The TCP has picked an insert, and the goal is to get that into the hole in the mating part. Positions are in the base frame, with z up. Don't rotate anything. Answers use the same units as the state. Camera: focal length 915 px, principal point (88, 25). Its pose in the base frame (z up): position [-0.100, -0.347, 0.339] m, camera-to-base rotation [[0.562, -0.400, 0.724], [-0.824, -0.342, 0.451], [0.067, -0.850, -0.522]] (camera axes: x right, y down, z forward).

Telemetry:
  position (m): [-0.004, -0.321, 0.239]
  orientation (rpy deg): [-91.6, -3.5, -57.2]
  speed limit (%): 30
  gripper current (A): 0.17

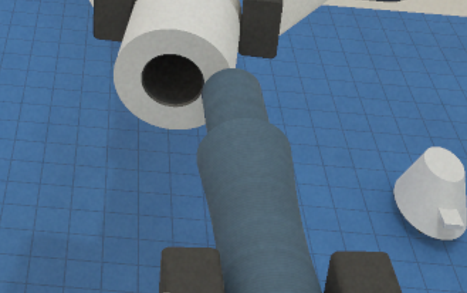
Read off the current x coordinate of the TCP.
-0.004
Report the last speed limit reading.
30%
